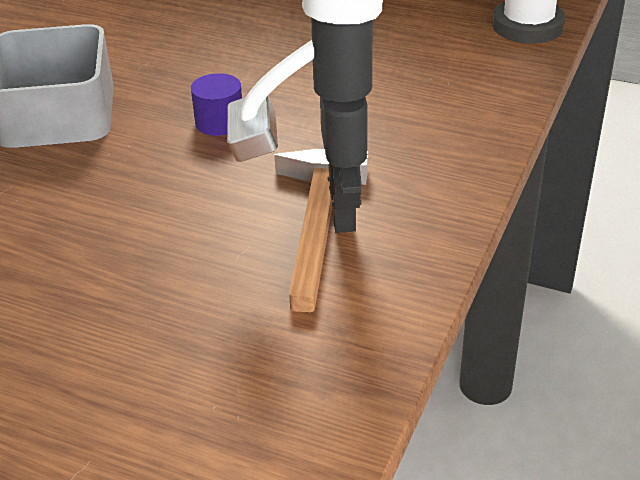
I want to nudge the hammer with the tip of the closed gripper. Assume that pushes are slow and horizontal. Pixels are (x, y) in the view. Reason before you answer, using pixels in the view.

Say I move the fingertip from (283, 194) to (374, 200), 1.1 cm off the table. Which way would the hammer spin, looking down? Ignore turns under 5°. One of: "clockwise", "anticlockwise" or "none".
Center of mass: (328, 173)
Looking along the push, its line passes 3.7 cm right of the center of mass.
Pushing on the right turns it counterclockwise.
Answer: anticlockwise
